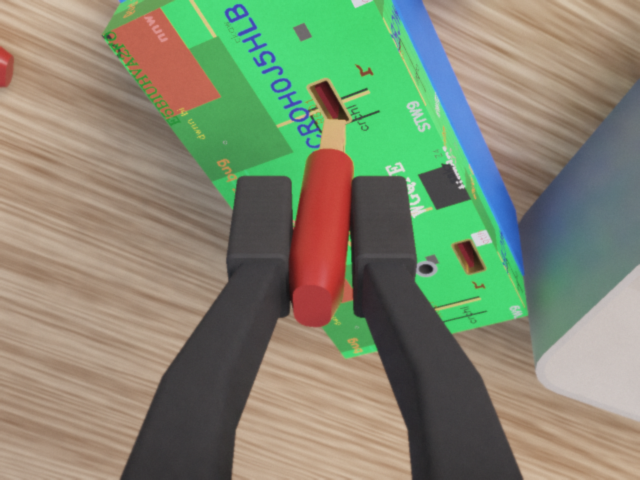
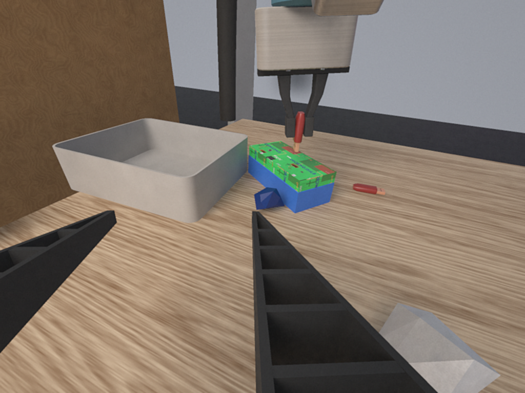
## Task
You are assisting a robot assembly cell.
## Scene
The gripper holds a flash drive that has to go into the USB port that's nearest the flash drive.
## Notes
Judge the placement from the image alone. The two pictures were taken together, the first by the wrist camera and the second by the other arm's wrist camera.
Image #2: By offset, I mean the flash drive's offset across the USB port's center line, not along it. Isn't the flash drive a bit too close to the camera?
Yes

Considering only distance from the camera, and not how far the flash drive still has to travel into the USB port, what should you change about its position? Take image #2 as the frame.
Move it farther from the camera

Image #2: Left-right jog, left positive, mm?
-1 mm

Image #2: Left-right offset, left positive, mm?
1 mm

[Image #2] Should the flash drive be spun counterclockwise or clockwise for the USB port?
Counterclockwise

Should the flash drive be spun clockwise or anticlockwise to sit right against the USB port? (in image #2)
anticlockwise

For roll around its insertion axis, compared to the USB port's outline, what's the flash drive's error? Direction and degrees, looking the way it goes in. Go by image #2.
Clockwise 27°
